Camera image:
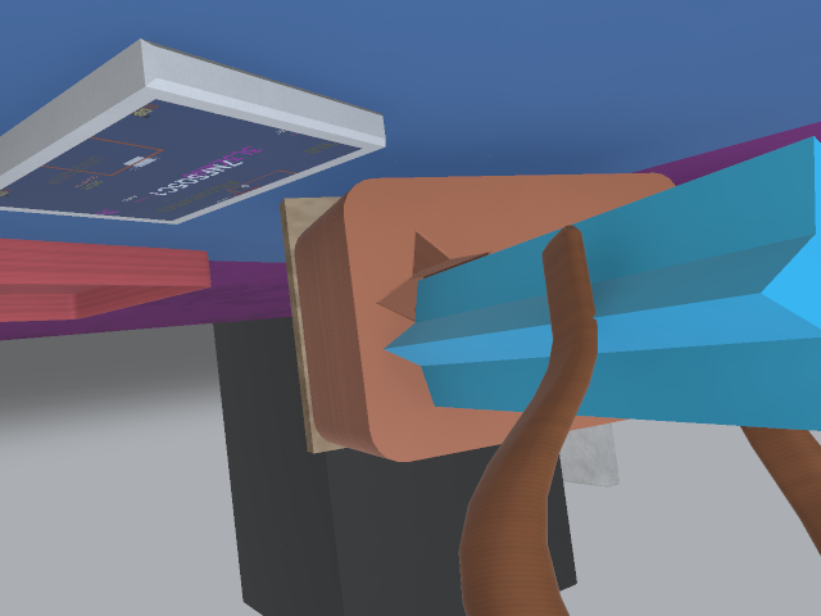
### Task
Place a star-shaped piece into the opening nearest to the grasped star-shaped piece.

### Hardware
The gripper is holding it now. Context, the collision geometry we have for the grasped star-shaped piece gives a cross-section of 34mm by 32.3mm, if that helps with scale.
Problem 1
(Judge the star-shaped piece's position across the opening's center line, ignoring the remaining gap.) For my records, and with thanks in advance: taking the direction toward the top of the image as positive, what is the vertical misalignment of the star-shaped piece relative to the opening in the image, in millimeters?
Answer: -11.9 mm
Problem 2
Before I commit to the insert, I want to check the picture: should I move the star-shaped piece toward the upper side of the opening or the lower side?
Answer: Move it toward the upper side in the picture.
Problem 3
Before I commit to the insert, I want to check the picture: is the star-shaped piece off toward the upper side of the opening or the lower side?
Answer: It's off toward the lower side in the picture.
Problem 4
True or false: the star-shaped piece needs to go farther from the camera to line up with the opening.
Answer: True
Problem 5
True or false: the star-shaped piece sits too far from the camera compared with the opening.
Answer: False
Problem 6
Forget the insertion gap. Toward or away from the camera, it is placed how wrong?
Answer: Too much toward the camera
